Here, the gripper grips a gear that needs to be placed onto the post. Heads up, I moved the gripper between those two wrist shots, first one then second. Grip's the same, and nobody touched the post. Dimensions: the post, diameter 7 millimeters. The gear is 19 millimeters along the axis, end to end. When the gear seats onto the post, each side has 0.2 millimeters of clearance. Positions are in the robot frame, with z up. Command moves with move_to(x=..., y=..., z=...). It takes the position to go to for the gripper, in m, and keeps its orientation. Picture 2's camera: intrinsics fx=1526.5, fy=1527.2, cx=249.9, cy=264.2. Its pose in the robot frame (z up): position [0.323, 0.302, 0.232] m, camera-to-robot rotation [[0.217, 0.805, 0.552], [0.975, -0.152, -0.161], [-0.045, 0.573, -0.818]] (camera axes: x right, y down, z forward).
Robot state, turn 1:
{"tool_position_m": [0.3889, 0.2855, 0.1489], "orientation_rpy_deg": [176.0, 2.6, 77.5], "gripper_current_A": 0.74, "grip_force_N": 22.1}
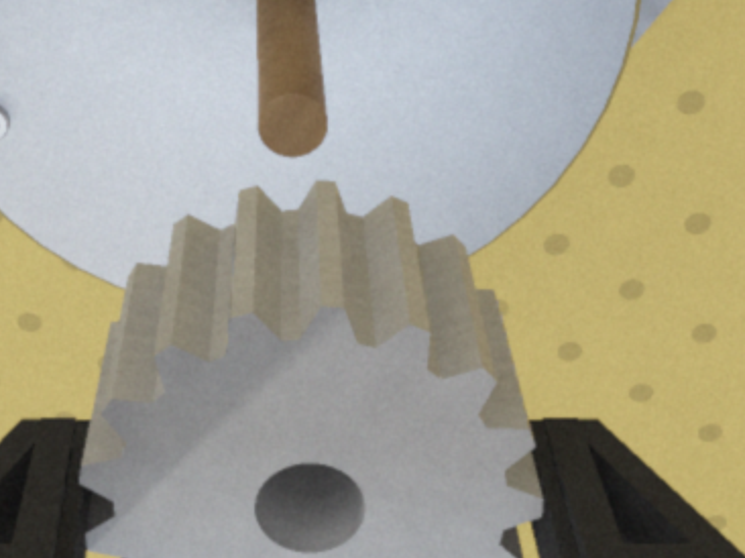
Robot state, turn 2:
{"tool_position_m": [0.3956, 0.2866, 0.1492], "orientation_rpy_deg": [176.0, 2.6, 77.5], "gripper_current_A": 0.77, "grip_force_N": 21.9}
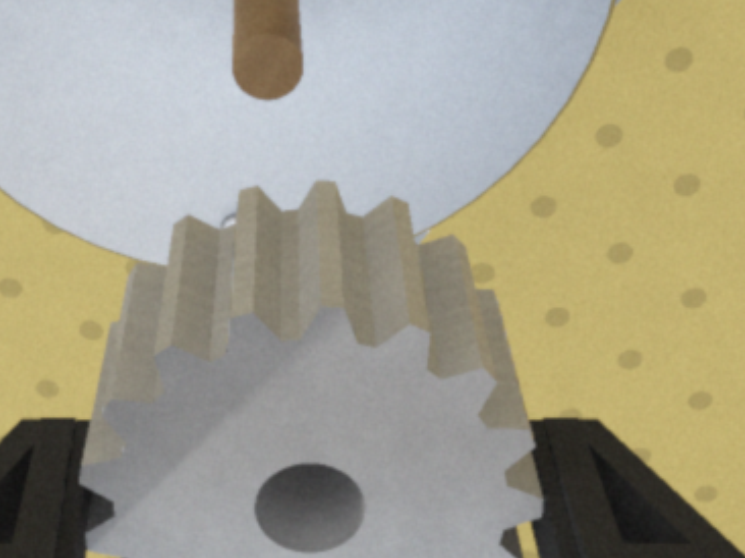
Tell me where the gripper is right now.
[0.3956, 0.2866, 0.1492]
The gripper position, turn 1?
[0.3889, 0.2855, 0.1489]
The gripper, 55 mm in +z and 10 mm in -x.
move_to(x=0.3856, y=0.2866, z=0.2042)
